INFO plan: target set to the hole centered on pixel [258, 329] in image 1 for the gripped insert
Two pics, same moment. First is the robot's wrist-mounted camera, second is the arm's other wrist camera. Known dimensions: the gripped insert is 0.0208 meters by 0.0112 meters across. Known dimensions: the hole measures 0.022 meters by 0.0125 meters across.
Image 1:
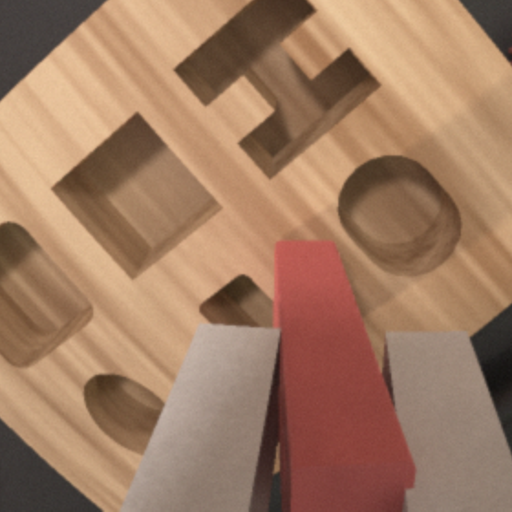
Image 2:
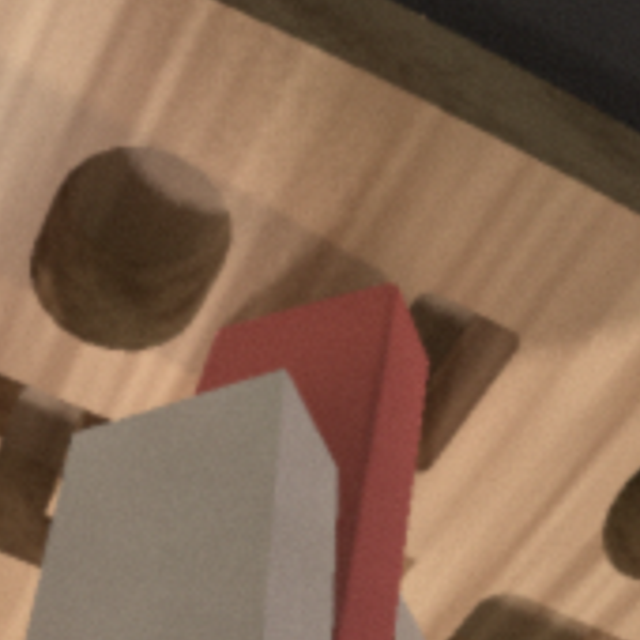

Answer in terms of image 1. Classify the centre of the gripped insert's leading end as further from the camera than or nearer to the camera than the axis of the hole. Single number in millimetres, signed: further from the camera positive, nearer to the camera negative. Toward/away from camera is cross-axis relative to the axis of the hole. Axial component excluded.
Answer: -8.7

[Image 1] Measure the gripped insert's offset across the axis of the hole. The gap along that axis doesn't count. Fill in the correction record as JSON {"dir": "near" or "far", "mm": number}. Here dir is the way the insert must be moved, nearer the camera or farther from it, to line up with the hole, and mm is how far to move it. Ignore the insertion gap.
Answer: {"dir": "far", "mm": 8.7}

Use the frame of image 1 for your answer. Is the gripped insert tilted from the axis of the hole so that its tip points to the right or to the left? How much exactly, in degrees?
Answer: left, 3°

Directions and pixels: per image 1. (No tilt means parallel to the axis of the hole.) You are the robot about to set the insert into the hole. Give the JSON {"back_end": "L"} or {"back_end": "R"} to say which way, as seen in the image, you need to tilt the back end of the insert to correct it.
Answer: {"back_end": "L"}

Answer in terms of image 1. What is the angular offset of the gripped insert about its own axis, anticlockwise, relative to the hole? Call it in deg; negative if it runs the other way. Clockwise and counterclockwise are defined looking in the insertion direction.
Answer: -42

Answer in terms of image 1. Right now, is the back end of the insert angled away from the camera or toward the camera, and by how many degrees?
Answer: Toward the camera, 2 degrees

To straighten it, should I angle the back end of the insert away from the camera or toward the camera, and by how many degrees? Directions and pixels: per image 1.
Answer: Away from the camera, 2 degrees

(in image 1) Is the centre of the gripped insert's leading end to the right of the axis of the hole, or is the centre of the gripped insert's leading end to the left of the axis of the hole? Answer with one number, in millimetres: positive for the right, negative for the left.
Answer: 8.3
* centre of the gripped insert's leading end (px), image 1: [304, 292]
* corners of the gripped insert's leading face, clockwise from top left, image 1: [274, 240], [336, 240], [332, 341], [273, 341]
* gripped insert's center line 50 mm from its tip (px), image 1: [330, 443]
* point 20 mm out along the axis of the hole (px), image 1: [252, 383]
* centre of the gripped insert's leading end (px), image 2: [321, 349]
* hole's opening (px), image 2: [424, 386]
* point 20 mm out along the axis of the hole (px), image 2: [419, 506]
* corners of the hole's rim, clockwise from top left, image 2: [423, 286], [526, 337], [424, 477], [326, 433]
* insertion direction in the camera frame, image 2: [0.05, -0.70, 0.71]
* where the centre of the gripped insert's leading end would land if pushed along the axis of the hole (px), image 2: [321, 345]
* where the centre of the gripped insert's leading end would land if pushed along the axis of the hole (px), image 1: [304, 290]
